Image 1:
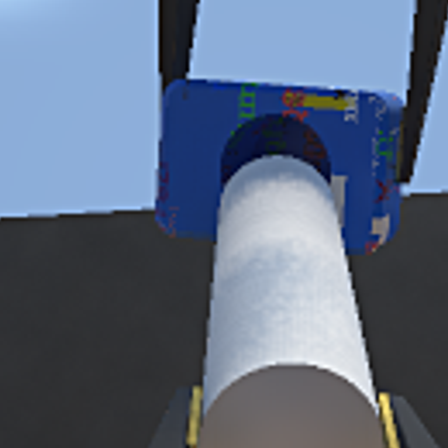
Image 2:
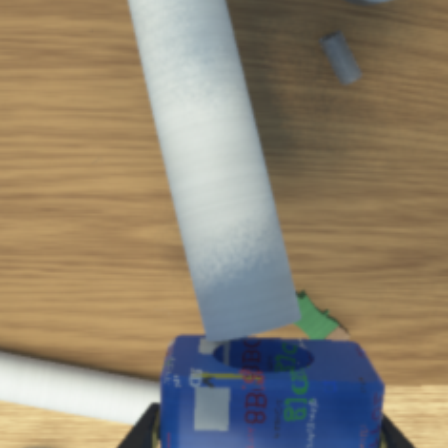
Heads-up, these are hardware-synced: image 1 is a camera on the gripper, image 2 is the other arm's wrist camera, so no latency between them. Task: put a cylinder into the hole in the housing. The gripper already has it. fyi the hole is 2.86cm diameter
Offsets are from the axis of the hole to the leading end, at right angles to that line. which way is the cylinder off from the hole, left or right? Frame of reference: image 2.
left
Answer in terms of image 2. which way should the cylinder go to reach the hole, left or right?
right
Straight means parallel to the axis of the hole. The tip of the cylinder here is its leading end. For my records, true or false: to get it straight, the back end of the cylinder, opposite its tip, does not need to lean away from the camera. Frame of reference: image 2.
True
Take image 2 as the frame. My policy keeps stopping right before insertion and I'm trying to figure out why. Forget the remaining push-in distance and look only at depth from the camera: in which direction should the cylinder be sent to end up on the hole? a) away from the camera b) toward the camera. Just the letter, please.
b
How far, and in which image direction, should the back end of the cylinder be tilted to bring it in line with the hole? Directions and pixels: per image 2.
16.6° to the right
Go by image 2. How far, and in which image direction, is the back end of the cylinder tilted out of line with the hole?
16.6° to the left
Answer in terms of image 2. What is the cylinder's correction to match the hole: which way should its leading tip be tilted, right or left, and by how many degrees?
Left, 16.6 degrees
